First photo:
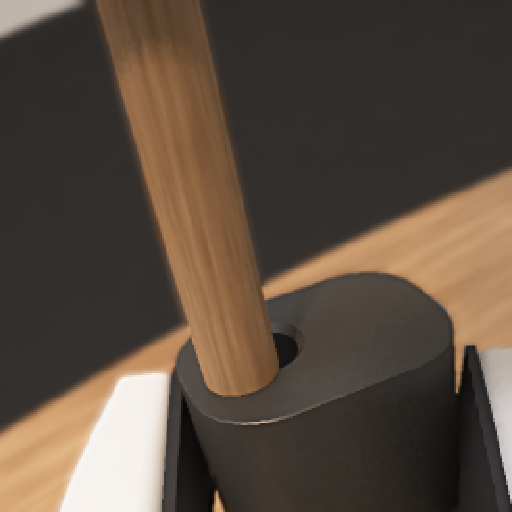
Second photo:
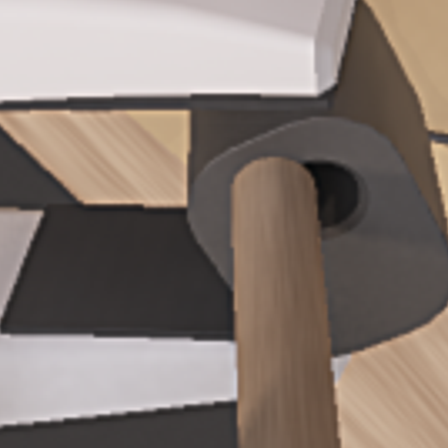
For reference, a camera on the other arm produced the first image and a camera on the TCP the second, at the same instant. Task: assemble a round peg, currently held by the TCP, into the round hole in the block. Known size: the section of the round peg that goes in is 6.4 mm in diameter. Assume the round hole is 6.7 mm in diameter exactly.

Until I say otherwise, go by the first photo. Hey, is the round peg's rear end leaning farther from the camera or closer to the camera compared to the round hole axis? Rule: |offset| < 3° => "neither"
neither

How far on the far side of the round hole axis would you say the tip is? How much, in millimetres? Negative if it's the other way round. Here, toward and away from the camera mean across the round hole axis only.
-3.1

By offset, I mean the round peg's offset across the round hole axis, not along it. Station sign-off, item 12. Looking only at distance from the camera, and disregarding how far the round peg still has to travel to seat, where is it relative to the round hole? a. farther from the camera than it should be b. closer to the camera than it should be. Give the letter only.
b

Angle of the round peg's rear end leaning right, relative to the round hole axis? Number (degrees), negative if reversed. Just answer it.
0

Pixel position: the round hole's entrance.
[259, 347]

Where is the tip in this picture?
[241, 371]

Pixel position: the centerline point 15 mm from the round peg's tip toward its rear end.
[201, 213]

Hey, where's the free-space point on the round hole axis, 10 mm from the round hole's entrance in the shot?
[236, 248]

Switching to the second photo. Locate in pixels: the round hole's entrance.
[318, 200]

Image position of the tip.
[273, 191]

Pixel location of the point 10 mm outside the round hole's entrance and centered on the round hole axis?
[326, 278]

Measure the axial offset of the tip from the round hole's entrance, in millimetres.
0.2

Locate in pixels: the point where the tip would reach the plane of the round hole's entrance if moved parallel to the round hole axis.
[273, 189]

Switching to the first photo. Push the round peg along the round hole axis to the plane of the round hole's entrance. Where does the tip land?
[242, 373]
